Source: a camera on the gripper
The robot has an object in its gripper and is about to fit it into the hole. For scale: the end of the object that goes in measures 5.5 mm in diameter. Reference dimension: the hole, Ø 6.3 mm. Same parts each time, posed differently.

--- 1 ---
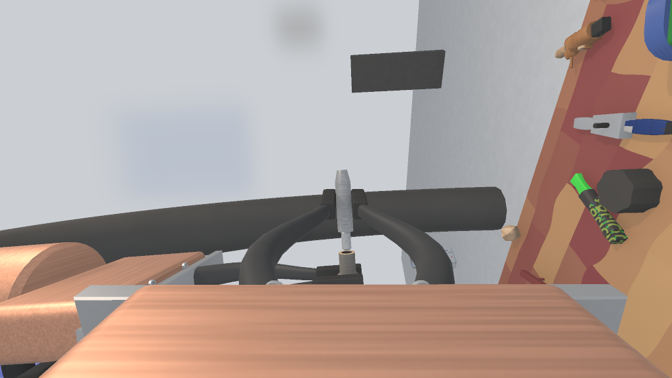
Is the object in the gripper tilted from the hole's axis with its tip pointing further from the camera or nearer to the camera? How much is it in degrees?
0.0°

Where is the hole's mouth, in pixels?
(346, 252)

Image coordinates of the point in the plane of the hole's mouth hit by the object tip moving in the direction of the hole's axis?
(346, 252)

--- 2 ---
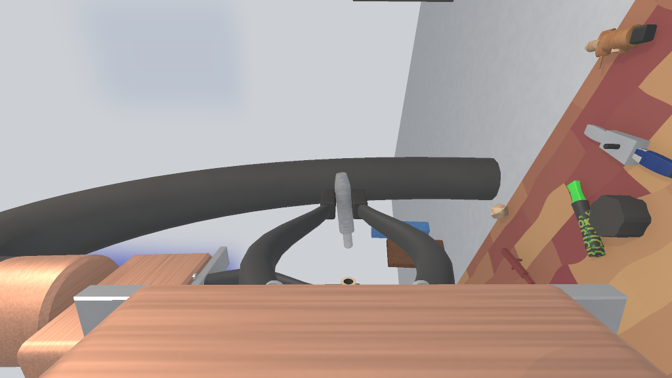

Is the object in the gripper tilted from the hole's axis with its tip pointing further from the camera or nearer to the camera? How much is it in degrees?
Further, 0.2°

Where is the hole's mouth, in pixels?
(348, 281)

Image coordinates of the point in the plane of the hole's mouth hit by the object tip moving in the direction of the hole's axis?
(348, 280)

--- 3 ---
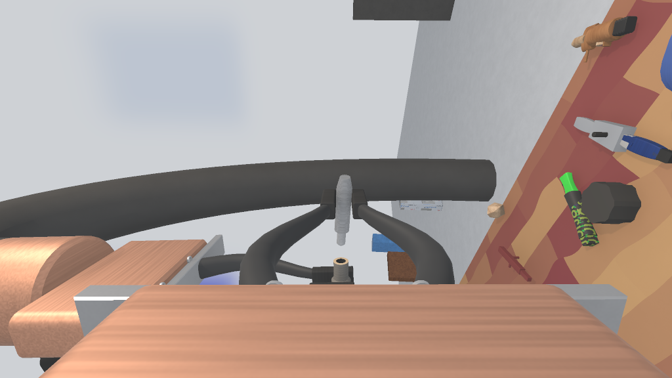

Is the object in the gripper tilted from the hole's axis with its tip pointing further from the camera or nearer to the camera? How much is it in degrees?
Further, 12.8°

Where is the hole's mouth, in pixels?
(340, 260)

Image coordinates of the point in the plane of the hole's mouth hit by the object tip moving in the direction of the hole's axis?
(341, 260)
